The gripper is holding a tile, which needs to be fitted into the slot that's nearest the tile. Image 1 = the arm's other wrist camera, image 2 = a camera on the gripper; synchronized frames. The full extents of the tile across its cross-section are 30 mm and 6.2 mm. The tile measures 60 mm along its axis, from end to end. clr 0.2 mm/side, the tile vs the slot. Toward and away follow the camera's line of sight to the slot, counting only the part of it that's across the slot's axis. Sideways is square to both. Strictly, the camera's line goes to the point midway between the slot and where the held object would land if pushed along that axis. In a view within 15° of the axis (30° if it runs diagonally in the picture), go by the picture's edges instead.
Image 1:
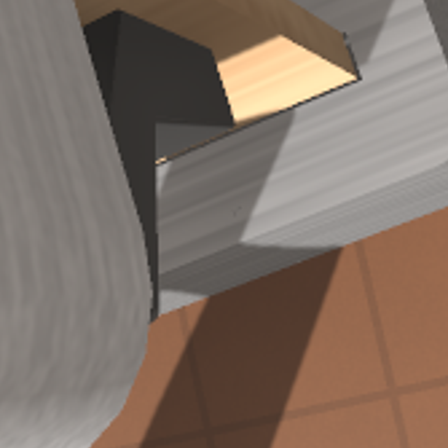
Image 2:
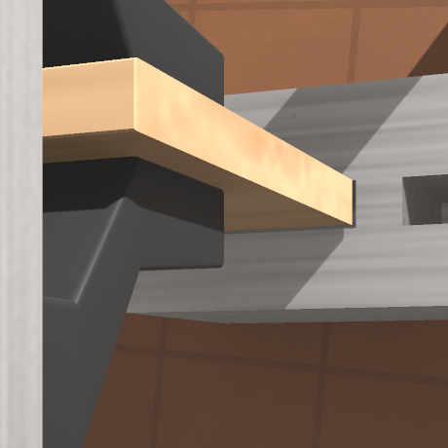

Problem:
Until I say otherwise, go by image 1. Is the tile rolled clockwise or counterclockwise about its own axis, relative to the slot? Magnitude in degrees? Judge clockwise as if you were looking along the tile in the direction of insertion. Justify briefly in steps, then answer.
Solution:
Across its tip, its midline runs from (235, 79) to (250, 123)
Matched to the slot, that would run from (235, 79) to (250, 123)
So it's rolled about 0°
Final answer: 0°
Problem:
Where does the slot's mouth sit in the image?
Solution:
(246, 101)
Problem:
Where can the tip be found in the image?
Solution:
(243, 101)
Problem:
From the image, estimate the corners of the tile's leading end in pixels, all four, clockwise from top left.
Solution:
(136, 123), (341, 33), (357, 78), (149, 166)
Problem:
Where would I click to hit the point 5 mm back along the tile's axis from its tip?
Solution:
(227, 95)
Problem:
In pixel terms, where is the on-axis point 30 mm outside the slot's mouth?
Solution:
(137, 61)
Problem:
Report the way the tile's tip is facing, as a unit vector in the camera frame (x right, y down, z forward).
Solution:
[0.34, 0.00, 0.94]
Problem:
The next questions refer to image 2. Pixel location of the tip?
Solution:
(250, 208)
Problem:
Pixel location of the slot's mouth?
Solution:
(253, 209)
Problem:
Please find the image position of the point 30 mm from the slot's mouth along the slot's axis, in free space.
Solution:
(152, 172)
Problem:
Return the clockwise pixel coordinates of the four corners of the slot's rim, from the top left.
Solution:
(157, 193), (355, 180), (355, 228), (157, 237)
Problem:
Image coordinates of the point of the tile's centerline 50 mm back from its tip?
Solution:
(50, 133)
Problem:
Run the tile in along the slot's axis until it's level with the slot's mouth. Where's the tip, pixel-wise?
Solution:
(253, 209)
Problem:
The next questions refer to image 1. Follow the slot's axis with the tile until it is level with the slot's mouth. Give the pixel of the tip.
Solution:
(246, 102)
